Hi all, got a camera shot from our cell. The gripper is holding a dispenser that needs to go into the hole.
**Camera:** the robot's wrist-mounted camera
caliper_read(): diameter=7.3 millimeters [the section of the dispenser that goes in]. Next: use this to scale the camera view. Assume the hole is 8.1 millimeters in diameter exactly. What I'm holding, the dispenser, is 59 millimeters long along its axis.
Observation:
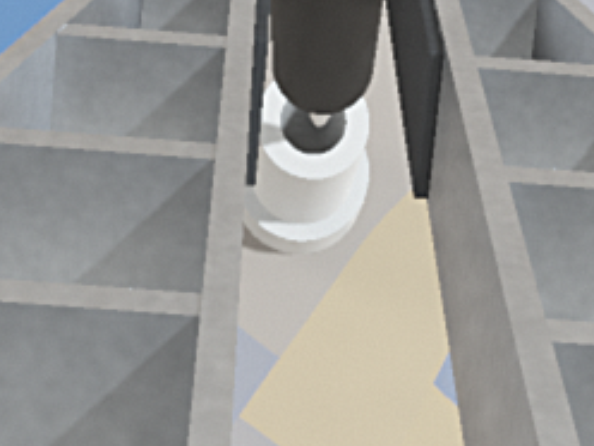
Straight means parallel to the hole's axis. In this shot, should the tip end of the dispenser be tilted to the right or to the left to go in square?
It should be tilted to the left.
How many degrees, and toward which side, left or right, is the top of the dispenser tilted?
3 degrees, left
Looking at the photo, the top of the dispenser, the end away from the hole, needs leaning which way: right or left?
right
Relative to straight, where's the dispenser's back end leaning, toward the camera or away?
It's leaning toward the camera.
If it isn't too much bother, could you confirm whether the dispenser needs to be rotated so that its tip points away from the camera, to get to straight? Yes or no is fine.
No
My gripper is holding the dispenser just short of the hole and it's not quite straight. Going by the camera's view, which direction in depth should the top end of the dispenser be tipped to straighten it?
Away from the camera
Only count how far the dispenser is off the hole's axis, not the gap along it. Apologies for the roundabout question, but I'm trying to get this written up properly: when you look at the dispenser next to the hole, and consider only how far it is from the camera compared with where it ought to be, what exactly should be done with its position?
Move it farther from the camera
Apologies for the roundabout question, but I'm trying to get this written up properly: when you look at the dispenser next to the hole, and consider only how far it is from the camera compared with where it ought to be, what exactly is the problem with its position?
It's too close to the camera
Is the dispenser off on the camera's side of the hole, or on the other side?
the camera's side
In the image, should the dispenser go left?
Yes
